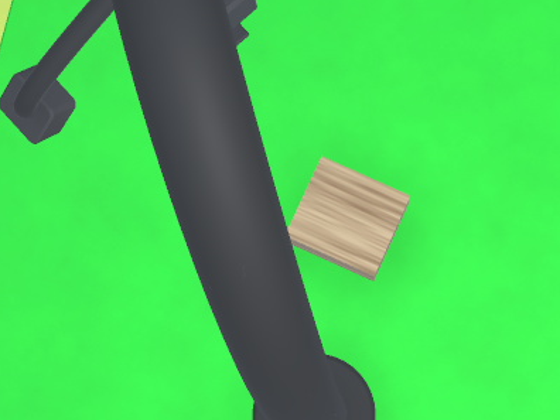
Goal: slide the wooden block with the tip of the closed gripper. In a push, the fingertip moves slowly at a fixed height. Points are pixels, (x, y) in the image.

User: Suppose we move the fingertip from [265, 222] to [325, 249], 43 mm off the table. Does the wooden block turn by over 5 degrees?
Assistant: Yes.
